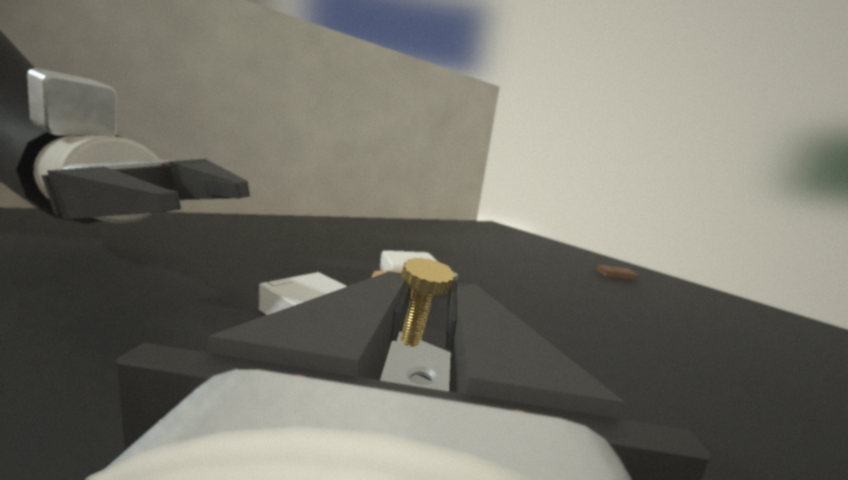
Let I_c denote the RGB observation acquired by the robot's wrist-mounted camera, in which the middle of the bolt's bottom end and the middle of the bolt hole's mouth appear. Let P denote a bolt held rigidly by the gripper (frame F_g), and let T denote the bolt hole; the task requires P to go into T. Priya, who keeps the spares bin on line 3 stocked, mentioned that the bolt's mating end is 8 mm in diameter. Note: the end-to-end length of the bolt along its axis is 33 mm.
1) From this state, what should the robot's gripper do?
Tilt the bolt's back end 6° to the left and 7° further from the camera, pivoting on its tip. Move the bolt 6.6 mm to the right and 1.2 mm further from the camera. Then guide it straight in.
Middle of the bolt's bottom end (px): (410,341)
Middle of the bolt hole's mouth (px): (421,375)
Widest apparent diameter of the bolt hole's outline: 22 px
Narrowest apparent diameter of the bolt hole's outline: 13 px
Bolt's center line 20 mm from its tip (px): (421,298)
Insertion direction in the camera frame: [-0.14, 0.96, 0.24]
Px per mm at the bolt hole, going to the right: 2.4
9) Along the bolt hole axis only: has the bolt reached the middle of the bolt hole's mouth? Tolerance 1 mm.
No
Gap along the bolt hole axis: 15.3 mm
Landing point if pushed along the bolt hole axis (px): (405,374)
